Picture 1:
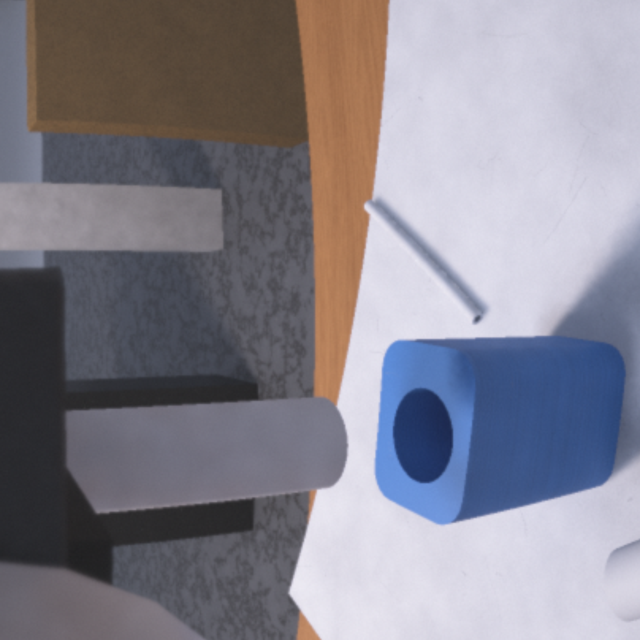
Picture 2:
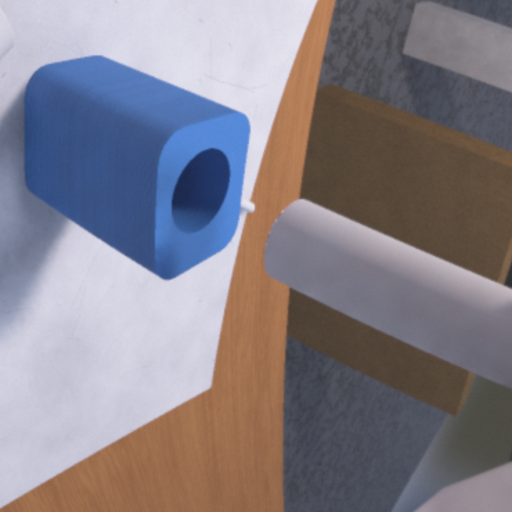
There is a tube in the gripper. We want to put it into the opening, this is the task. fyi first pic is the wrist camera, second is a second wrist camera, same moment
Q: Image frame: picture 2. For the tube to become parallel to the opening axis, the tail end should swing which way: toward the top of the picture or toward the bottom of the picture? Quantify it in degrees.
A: 0°

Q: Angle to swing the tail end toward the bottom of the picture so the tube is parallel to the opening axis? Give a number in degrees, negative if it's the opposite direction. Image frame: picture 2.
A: 0

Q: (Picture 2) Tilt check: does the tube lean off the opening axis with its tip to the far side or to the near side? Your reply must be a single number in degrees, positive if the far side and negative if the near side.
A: 0
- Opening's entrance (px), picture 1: [421, 435]
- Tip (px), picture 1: [325, 442]
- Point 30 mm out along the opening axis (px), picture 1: [342, 444]
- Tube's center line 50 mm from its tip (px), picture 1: [154, 457]
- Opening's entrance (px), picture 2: [201, 191]
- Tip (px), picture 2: [286, 237]
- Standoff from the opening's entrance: 36.2 mm
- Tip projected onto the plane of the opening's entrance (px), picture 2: [200, 195]
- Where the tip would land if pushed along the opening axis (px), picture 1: [422, 431]
